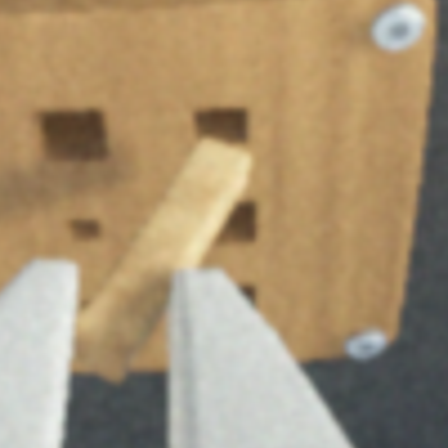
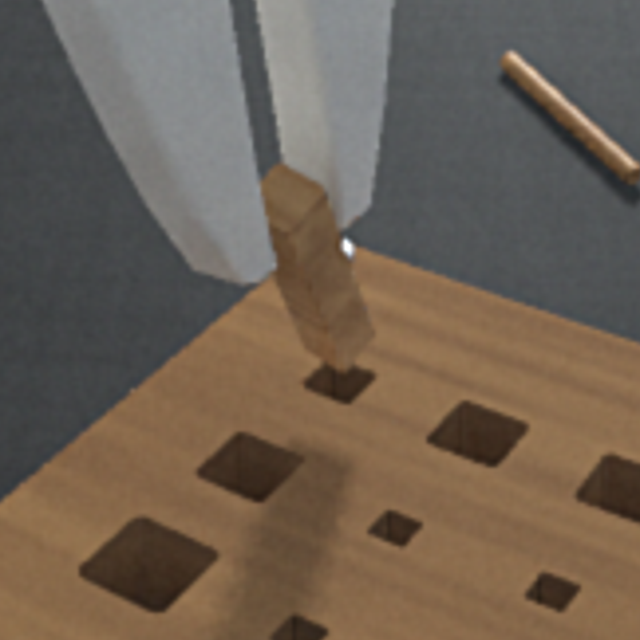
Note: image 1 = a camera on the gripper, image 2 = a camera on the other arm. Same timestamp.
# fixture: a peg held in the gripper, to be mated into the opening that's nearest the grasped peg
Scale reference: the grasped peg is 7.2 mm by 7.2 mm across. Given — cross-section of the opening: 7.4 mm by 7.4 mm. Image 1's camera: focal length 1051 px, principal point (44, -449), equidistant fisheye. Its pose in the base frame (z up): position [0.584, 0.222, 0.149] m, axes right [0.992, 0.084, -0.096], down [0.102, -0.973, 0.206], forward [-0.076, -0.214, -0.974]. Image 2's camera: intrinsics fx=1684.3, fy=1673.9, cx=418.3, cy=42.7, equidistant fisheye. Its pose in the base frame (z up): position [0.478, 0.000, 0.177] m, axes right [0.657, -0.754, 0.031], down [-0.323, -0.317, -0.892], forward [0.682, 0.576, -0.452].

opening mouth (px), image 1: (220, 128)
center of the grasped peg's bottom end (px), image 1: (222, 161)
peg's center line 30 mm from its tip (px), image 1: (112, 330)
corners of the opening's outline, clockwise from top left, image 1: (192, 111), (247, 107), (247, 145), (194, 148)
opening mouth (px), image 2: (339, 380)
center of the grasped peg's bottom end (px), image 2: (339, 339)
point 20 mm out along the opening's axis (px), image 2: (340, 255)
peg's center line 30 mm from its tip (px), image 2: (291, 218)
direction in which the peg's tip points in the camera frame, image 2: [0.14, 0.61, 0.78]
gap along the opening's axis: 6.7 mm
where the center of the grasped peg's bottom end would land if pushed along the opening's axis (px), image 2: (339, 379)
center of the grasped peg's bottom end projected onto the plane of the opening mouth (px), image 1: (220, 128)
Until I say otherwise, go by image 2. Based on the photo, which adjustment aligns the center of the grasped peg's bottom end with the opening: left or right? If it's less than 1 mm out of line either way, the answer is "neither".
neither
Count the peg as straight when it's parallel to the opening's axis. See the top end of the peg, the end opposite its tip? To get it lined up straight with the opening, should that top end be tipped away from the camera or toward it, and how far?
Away from the camera, 25 degrees.
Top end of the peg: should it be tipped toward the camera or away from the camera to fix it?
away
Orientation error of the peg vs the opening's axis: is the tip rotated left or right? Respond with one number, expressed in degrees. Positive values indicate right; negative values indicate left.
11
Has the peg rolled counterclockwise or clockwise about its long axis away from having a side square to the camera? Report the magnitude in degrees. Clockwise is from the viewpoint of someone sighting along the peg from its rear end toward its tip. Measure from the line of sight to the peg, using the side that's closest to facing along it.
Hard to tell from this view: somewhere between 13° counterclockwise and 41° counterclockwise. A closer look or another angle would help.
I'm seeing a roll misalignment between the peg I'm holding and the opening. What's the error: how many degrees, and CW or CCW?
8° CW
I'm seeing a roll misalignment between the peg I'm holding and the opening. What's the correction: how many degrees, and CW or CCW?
8° CCW
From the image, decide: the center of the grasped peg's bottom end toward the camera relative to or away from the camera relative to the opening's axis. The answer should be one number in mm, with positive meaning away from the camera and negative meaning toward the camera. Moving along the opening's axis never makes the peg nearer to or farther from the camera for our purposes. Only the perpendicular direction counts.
0.0
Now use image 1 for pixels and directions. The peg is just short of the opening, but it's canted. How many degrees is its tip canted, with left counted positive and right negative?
-27°
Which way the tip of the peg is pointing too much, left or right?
It points too much to the right.
